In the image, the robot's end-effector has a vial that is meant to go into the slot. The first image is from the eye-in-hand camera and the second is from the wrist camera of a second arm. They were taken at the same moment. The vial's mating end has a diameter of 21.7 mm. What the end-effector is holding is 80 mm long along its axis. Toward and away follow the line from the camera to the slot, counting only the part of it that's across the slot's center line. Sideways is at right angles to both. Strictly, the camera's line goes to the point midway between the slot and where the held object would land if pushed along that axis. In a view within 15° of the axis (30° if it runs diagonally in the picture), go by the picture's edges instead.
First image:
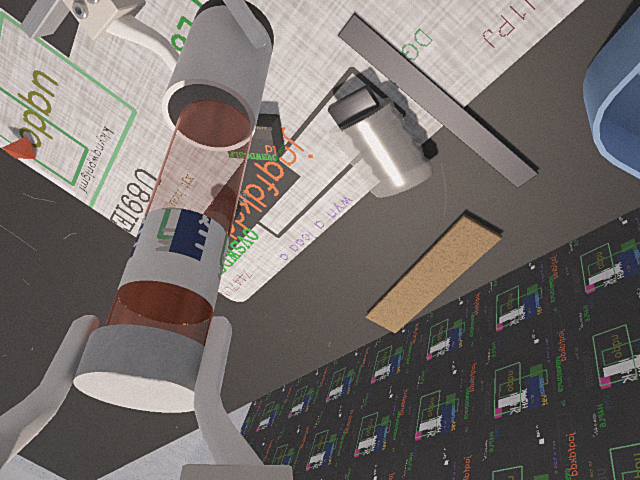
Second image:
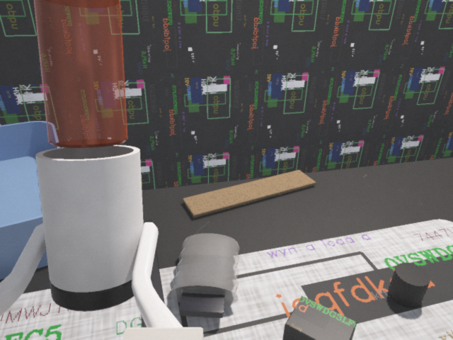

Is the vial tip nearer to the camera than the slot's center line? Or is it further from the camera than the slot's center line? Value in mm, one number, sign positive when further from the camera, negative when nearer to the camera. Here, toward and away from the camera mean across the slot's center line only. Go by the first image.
+0.3
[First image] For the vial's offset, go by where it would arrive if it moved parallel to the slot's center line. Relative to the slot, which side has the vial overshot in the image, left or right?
Right
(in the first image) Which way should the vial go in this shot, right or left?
It should go left.
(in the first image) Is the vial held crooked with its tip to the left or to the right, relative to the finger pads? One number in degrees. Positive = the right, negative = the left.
+3.8
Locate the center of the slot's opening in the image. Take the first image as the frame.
(209, 117)
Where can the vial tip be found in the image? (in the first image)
(216, 126)
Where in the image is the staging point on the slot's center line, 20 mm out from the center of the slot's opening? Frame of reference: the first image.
(194, 167)
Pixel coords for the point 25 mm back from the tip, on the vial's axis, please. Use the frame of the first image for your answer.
(198, 191)
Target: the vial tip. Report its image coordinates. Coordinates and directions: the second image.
(89, 142)
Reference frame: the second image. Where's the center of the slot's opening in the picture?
(90, 151)
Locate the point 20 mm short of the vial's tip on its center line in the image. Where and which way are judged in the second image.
(84, 72)
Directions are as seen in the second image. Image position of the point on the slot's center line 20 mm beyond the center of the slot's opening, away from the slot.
(84, 79)
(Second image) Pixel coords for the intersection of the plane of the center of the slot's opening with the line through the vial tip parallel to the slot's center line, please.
(90, 150)
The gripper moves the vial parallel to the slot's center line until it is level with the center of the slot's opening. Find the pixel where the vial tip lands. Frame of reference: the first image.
(218, 121)
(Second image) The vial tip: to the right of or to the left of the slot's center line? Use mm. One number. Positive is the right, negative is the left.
0.0
